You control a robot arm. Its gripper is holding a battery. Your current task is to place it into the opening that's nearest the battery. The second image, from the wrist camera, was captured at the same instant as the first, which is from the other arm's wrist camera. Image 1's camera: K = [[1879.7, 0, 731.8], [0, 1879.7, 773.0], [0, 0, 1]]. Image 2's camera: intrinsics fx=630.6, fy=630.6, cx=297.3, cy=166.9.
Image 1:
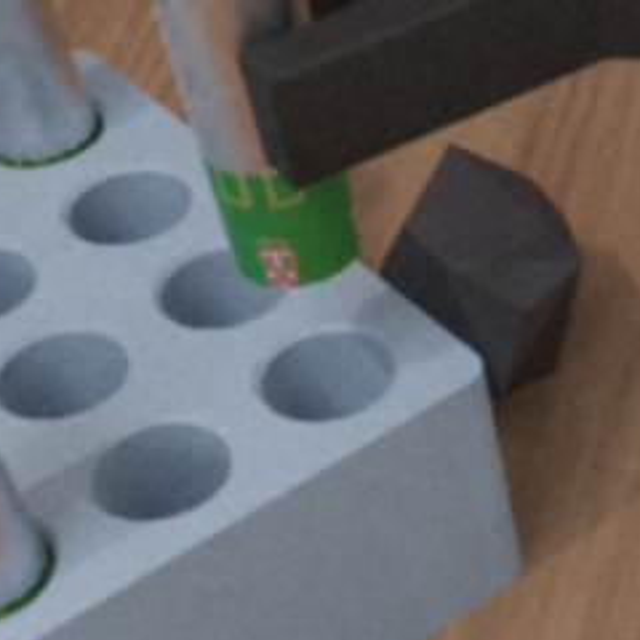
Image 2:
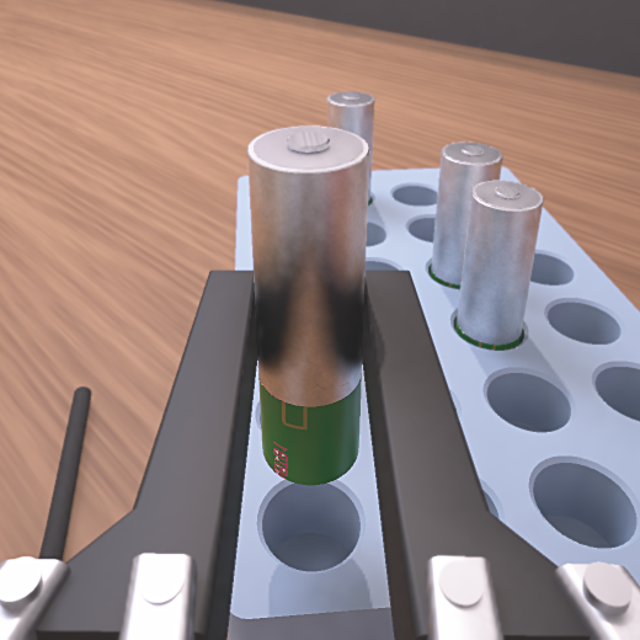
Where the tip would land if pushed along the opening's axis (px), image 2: [310, 523]
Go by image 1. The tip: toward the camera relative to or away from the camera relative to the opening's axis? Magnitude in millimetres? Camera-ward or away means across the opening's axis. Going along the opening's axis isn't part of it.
Away, 0.2 mm
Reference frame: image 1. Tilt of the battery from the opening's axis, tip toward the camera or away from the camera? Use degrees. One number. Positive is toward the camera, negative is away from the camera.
-0.2
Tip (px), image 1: [298, 248]
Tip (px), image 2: [310, 444]
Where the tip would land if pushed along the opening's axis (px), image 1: [332, 369]
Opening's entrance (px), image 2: [311, 519]
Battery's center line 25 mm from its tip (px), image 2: [309, 353]
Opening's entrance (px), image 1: [326, 371]
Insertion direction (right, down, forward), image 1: [0.05, 0.60, 0.80]
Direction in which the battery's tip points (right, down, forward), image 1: [0.04, 0.60, 0.80]
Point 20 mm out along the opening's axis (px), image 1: [300, 275]
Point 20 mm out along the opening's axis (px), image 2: [311, 457]
